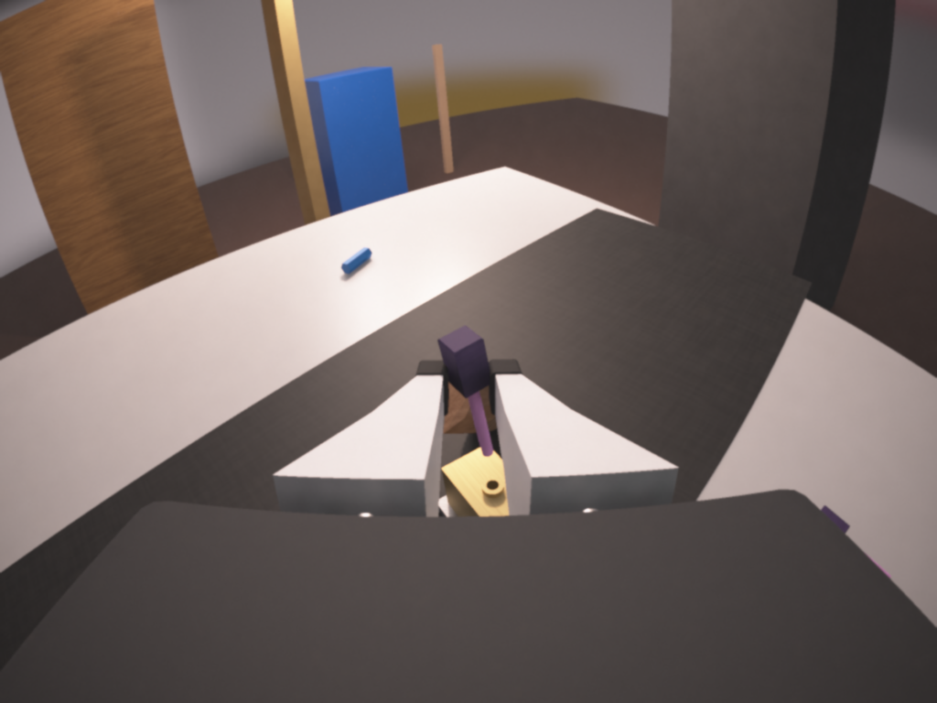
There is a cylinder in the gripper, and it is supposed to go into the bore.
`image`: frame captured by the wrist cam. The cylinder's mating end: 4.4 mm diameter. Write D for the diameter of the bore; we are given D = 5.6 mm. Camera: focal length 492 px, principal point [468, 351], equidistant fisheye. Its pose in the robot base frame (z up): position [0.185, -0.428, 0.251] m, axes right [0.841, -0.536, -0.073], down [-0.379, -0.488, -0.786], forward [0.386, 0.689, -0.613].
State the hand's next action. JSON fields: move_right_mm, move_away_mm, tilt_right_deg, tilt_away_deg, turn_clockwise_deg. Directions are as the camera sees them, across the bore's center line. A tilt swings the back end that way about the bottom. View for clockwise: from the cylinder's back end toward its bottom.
{"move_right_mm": 1.1, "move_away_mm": 3.8, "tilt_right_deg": 6, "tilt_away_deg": 0, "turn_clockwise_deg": 0}

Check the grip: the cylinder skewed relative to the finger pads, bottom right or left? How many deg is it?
10 deg right

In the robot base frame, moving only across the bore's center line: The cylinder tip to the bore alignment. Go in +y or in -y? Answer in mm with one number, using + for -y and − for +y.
-2.7

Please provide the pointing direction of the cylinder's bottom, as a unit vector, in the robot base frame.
[0.09, -0.06, -0.99]

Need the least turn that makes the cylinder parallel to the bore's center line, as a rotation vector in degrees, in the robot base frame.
[3, 5, 0]

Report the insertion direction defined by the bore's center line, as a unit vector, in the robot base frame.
[0.00, 0.00, -1.00]

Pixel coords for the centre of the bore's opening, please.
[492, 485]

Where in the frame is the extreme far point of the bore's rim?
[492, 479]

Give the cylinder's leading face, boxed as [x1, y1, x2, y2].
[482, 448, 493, 456]

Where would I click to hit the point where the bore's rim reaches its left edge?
[486, 485]

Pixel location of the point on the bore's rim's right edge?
[499, 484]

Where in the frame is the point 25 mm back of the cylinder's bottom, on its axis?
[476, 407]

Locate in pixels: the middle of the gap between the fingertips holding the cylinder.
[468, 379]

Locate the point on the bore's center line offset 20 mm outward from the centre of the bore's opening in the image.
[490, 455]

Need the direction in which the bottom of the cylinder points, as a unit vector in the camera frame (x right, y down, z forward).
[0.18, 0.78, 0.60]

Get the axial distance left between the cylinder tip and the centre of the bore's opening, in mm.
26.7

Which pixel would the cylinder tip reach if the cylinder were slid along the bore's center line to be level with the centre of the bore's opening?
[490, 492]
